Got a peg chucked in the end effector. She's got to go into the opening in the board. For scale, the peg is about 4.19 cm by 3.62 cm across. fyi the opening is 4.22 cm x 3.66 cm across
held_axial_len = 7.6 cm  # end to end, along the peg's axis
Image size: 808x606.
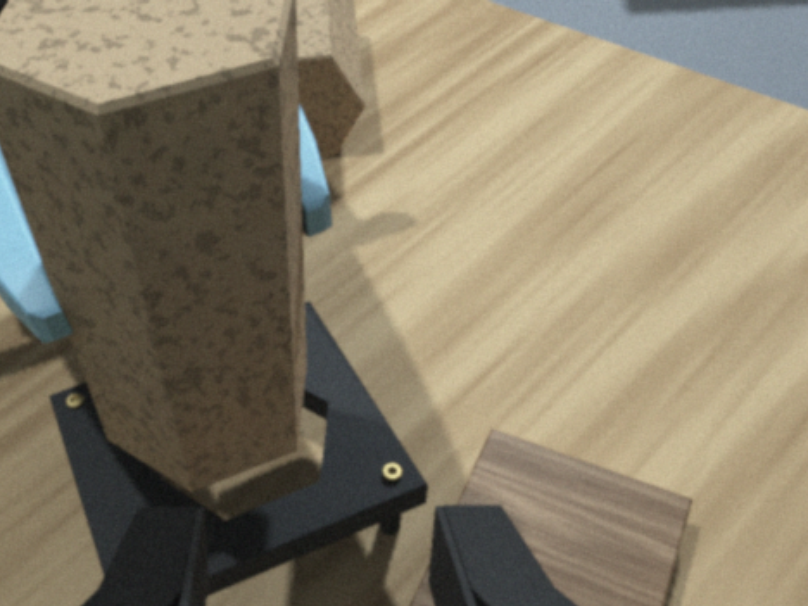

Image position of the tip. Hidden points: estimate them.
(210, 404)
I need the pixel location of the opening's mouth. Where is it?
(241, 436)
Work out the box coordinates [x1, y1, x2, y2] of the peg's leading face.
[116, 334, 301, 485]
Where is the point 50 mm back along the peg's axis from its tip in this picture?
(171, 192)
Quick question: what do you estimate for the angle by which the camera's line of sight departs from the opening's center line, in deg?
36°
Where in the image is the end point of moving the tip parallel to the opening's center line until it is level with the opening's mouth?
(224, 457)
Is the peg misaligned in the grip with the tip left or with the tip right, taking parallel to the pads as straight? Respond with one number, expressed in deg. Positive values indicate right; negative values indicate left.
-5
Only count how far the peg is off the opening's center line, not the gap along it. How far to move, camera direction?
4.6 mm away from the camera.
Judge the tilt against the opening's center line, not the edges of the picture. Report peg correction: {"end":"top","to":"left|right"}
{"end":"top","to":"left"}
